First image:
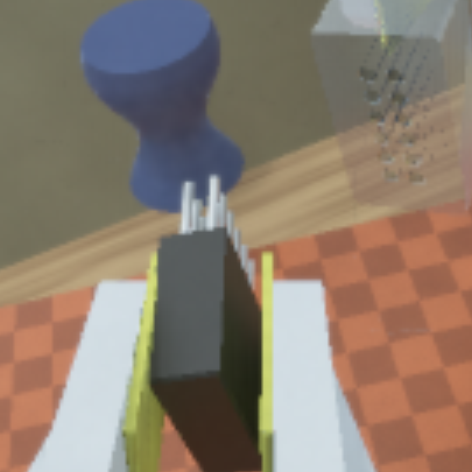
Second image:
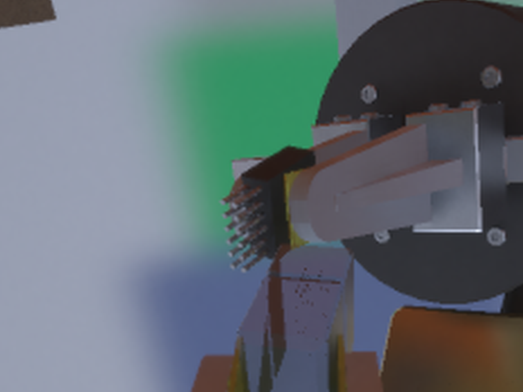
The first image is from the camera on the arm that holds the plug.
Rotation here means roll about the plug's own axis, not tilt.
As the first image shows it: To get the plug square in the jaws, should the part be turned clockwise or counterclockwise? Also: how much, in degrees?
Clockwise, 13.6°
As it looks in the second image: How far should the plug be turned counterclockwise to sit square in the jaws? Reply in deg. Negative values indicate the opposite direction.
13.6
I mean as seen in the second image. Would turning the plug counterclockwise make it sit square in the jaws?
Yes
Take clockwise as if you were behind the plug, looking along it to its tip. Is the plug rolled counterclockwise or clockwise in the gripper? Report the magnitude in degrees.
Counterclockwise, 13.6°
